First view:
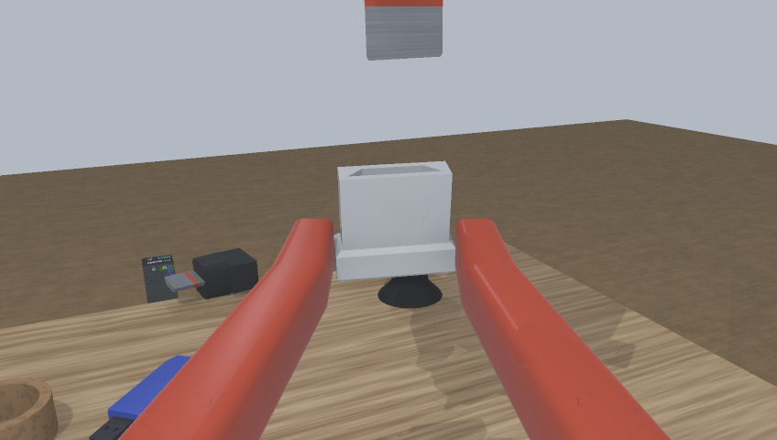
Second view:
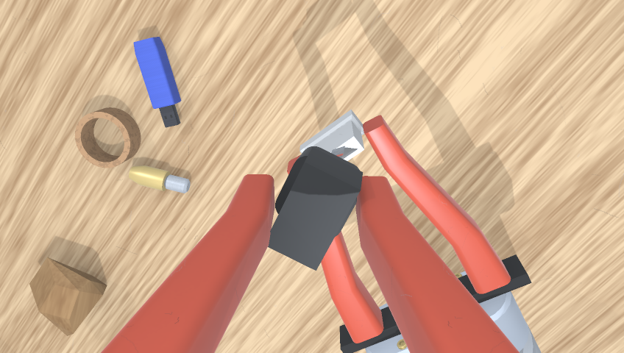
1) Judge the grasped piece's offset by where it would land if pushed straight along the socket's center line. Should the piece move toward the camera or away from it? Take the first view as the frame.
toward
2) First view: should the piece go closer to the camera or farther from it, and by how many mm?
closer to the camera, 7.6 mm
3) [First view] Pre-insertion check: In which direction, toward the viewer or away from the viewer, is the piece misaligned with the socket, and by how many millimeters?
Away from the viewer, 7.6 mm
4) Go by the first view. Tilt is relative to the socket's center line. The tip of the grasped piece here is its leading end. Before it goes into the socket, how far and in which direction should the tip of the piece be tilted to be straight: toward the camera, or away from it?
11° away from the camera
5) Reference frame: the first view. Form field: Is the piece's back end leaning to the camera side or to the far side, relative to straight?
The back end leans 11° to the far side.
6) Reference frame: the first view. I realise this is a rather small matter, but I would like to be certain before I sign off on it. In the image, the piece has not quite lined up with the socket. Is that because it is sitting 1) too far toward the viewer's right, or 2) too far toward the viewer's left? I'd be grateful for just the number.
1
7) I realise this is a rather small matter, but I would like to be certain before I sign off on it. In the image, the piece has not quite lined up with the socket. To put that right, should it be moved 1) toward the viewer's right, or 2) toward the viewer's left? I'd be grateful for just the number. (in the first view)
2
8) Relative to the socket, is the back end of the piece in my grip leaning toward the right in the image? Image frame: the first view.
No
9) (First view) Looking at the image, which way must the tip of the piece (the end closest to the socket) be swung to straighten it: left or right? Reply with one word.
left
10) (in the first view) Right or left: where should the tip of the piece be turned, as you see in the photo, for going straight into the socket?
left
